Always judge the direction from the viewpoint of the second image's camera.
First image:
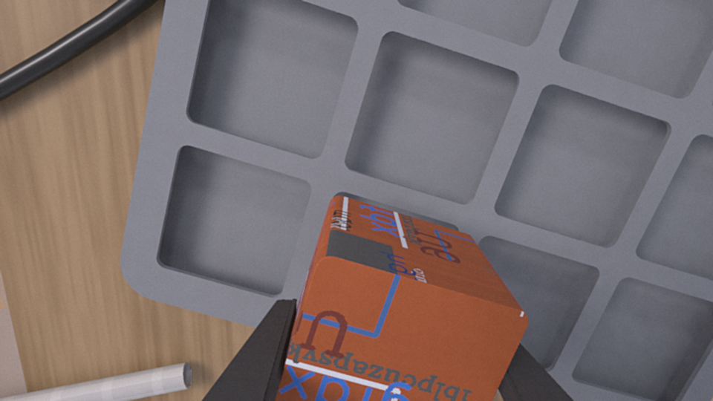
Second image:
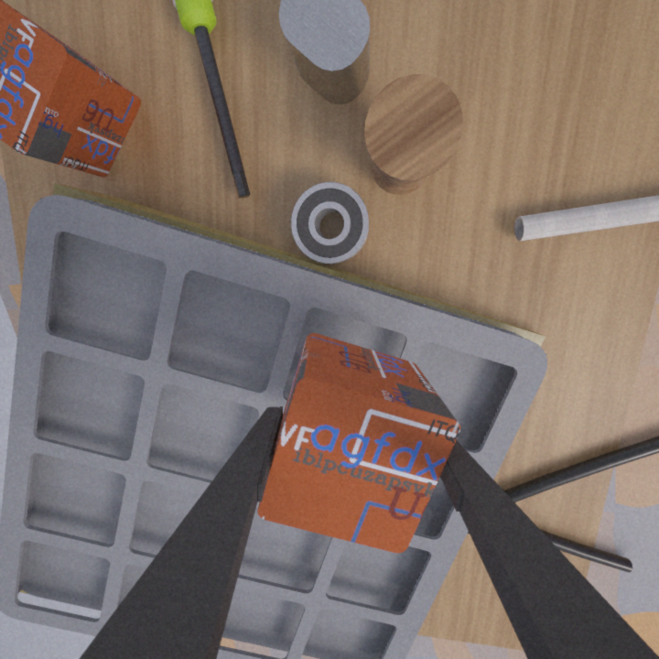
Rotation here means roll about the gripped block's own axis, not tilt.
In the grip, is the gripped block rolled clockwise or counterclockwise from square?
clockwise
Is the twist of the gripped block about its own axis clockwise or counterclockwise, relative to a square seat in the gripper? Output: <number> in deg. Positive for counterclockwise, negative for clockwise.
-13.9
